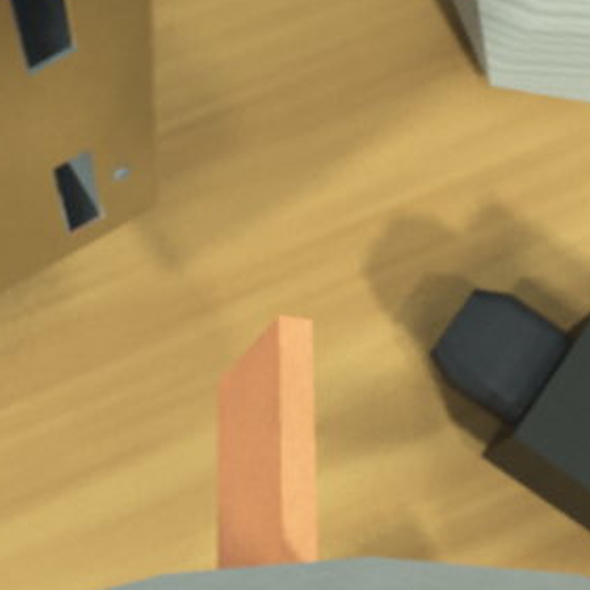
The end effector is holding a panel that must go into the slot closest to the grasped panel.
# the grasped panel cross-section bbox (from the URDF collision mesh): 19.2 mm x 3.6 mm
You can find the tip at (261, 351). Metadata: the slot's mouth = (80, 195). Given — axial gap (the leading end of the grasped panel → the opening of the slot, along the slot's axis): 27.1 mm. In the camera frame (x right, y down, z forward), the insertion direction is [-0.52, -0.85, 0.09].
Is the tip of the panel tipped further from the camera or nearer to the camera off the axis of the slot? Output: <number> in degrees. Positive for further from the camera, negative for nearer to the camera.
16.0
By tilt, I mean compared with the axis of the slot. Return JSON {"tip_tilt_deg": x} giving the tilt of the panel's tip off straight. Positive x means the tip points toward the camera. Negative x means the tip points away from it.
{"tip_tilt_deg": -16.0}
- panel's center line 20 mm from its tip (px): (263, 529)
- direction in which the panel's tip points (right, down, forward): [0.00, -0.96, 0.29]
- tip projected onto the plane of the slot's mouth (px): (133, 145)
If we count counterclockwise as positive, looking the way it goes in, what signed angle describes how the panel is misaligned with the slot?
-19.3°
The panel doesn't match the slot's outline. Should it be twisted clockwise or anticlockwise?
anticlockwise
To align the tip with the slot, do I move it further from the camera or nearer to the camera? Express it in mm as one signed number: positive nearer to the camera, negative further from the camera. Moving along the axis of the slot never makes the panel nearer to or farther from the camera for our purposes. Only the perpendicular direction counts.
-4.0
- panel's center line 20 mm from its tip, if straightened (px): (358, 507)
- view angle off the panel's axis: 66.7°
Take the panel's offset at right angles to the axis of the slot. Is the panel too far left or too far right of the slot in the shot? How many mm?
Right, 8.0 mm
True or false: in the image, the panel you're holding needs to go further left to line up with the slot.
True
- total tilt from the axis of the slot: 32.9°
